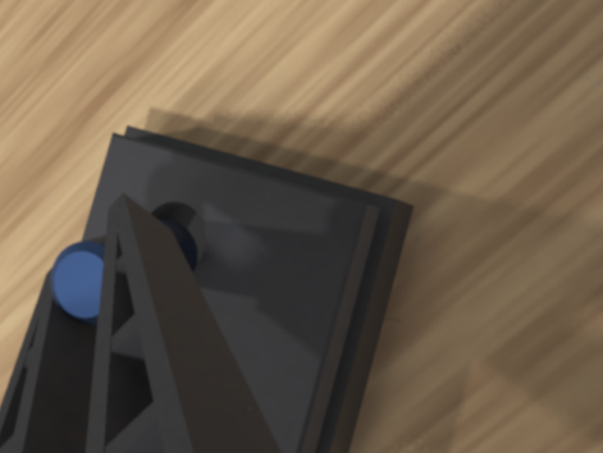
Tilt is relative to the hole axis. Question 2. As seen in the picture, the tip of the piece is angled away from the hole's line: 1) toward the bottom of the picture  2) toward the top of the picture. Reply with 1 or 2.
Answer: 2

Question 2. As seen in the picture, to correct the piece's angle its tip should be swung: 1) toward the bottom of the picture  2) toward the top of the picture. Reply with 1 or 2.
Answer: 1

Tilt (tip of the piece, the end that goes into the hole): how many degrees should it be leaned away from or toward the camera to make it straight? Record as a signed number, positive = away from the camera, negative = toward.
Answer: -9°

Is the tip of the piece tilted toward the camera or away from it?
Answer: away

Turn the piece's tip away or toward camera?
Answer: toward

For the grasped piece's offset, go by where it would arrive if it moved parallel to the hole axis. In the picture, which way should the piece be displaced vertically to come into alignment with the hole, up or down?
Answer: Up

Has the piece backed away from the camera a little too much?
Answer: No
